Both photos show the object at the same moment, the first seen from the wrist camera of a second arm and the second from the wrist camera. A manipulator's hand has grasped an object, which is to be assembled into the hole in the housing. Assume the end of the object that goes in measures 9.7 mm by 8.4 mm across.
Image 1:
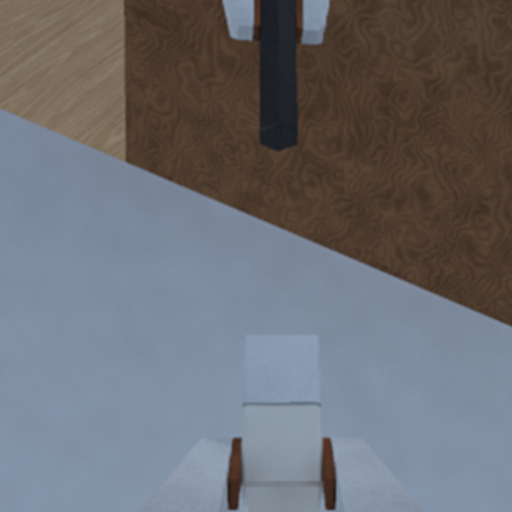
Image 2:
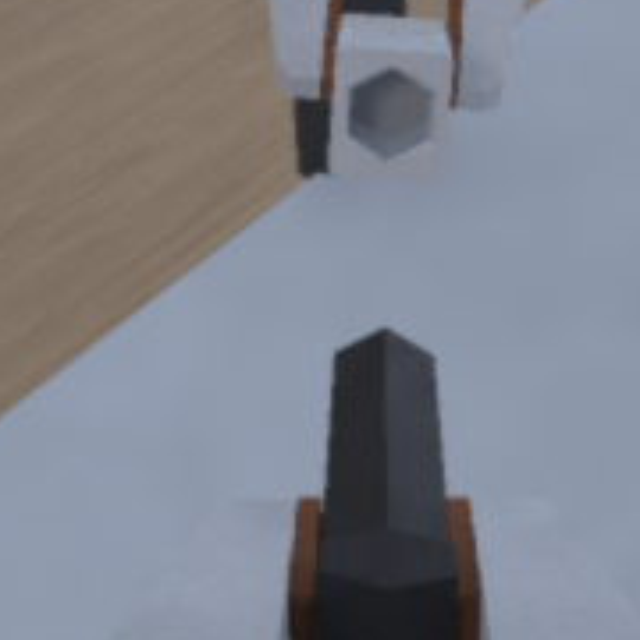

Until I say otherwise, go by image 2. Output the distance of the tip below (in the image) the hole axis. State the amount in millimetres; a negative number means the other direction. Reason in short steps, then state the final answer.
Tip at (382, 379), hole at (390, 115)
Gap along the axis ≈ 60.5 mm
Pushed straight in, it lands at (381, 214)
Its miss has a component of 99.3 px down in the image
Scale that way ≈ 8.88 px/mm
Offset = 99.3 / 8.88 = 11.2 mm
So: 11.2
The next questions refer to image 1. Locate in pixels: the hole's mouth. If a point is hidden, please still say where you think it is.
(280, 355)
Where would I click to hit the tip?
(278, 138)
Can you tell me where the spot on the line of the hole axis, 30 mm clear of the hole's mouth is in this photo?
(279, 218)
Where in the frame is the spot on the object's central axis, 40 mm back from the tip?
(277, 12)
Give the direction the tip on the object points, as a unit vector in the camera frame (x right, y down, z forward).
[0.01, 0.88, -0.48]
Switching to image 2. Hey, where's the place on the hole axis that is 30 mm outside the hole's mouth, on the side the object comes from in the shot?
(391, 172)
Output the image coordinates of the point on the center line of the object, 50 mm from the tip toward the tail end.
(384, 625)
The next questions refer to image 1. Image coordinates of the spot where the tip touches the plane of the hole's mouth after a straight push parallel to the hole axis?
(280, 384)
